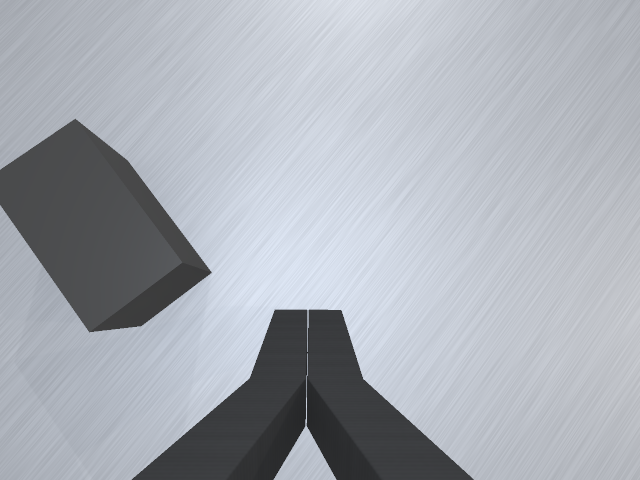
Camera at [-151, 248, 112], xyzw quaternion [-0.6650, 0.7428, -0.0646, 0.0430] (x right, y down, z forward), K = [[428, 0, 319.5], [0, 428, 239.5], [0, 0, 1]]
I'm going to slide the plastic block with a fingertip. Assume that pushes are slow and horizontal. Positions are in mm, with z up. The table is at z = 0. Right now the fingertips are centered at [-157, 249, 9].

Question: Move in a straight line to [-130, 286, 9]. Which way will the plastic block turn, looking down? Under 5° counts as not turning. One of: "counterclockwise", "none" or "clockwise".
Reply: counterclockwise

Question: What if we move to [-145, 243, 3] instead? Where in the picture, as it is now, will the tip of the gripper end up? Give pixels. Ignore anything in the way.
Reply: [328, 280]

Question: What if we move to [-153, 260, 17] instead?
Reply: [256, 322]
